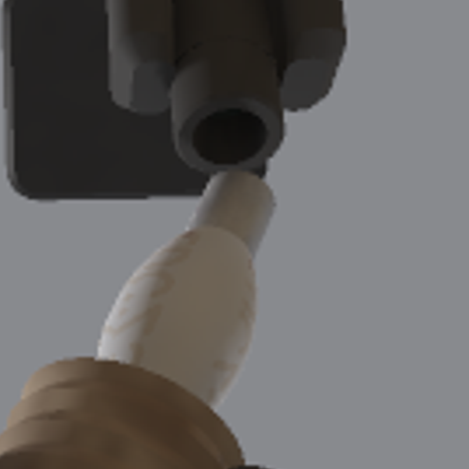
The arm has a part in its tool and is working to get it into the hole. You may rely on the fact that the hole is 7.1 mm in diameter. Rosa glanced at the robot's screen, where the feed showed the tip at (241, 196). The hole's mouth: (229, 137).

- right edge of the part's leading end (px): (276, 200)
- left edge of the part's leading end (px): (207, 192)
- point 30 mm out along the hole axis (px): (258, 392)
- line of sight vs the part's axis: 44°
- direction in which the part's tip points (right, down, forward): [0.38, -0.72, 0.58]
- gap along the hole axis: 5 mm
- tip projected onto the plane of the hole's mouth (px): (237, 160)
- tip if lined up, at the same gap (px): (233, 173)
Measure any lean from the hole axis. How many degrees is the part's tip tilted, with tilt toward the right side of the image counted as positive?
21°
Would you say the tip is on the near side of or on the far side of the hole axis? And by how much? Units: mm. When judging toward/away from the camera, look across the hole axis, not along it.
far side, 3 mm
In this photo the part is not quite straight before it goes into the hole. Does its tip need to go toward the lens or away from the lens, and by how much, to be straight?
Toward the lens, 5°
